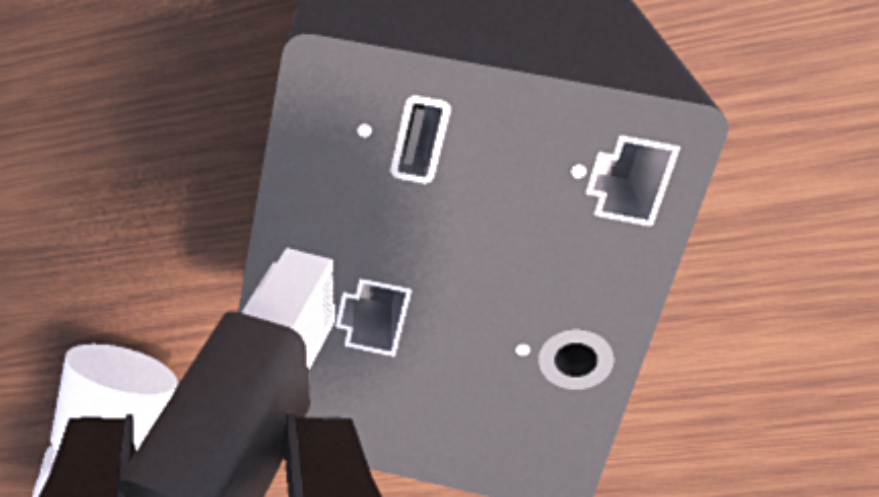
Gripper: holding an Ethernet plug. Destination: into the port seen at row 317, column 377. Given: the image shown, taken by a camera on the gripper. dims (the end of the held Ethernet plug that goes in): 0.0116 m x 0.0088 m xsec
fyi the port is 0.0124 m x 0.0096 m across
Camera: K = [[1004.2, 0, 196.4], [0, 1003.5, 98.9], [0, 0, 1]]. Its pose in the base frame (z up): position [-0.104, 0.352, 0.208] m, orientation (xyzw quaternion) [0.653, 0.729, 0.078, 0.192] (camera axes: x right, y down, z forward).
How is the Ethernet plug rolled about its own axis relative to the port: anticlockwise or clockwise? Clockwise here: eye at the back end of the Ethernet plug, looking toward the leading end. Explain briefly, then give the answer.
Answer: Across its leading end, its midline runs from (282, 276) to (341, 291)
Matched to the port, that would run from (282, 272) to (340, 295)
So it's rolled about 10° anticlockwise
Final answer: anticlockwise

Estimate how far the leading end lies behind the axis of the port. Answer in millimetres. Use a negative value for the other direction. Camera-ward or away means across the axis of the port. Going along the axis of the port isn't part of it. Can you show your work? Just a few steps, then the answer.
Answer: Leading end at (311, 283), port at (377, 317)
Gap along the axis ≈ 25.7 mm
Pushed straight in, it lands at (322, 200)
Its miss has a component of 111.7 px toward the viewer
Scale that way ≈ 5.23 px/mm
Offset = 111.7 / 5.23 = 21.4 mm
Final answer: -21.4

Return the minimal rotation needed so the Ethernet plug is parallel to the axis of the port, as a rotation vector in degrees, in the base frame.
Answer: [-16, -14, 0]

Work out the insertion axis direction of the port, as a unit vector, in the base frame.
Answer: [0.00, 0.00, -1.00]

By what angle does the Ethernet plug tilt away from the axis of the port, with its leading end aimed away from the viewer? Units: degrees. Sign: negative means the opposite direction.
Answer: -13

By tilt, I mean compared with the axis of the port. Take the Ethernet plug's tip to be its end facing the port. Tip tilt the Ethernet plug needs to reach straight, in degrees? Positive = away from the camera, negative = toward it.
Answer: +13°

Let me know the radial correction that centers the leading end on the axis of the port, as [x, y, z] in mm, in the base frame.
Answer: [20.6, 11.8, 0.0]

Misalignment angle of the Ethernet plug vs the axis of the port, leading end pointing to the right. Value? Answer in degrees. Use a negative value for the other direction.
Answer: +17
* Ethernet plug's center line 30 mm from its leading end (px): (216, 449)
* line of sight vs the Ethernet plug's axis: 48°
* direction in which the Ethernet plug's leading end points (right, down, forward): [0.46, -0.52, 0.72]
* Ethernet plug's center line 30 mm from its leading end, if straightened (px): (291, 425)
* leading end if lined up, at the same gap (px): (375, 416)
